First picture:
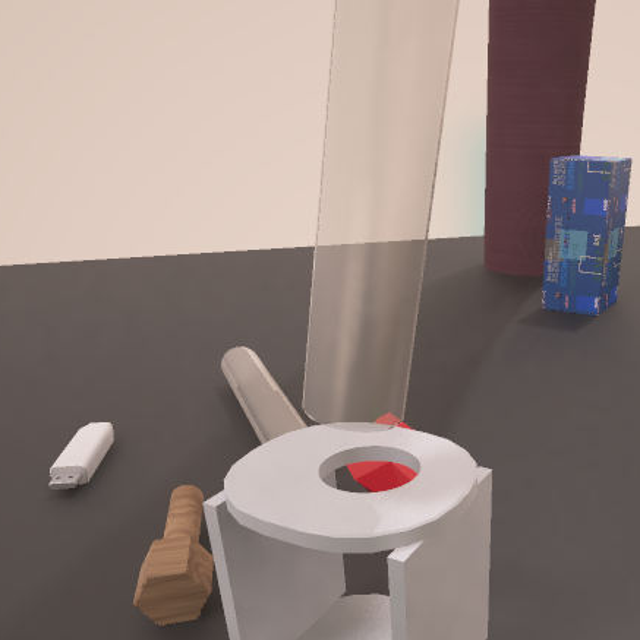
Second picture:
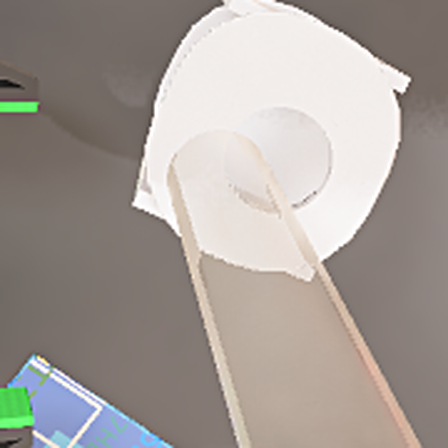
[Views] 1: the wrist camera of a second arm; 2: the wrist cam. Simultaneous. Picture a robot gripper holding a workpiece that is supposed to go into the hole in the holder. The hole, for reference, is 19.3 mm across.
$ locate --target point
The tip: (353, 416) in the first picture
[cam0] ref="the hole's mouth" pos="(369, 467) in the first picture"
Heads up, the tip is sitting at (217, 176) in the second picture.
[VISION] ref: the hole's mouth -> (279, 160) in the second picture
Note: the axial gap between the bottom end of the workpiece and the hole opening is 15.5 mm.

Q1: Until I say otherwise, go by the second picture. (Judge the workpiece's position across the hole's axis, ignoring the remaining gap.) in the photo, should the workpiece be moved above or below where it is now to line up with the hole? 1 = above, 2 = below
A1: 2
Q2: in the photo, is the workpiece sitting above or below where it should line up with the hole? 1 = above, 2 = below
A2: 1
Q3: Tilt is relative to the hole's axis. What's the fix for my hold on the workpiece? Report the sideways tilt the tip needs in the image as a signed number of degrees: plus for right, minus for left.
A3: 6°
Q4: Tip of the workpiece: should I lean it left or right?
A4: Right.
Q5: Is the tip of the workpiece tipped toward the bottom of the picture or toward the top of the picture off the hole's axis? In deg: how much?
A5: Up, 9°
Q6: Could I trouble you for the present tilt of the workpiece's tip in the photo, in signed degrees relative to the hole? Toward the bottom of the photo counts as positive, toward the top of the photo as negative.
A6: -9°
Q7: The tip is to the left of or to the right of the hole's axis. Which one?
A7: Left
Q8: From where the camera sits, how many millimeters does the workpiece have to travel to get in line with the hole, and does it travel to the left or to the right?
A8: 11.3 mm, to the right
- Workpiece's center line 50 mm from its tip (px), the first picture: (389, 79)
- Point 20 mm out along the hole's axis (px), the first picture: (363, 368)
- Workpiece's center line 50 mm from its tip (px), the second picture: (272, 313)
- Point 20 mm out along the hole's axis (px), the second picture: (288, 183)
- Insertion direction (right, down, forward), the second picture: [-0.16, -0.13, 0.98]
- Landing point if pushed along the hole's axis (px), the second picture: (215, 158)
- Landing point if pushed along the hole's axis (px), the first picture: (359, 497)
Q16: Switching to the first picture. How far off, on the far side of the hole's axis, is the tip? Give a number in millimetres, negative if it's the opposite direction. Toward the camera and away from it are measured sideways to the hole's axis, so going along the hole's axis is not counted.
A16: -11.1
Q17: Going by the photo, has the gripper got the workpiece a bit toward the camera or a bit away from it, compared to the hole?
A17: A bit toward the camera, 11.1 mm.
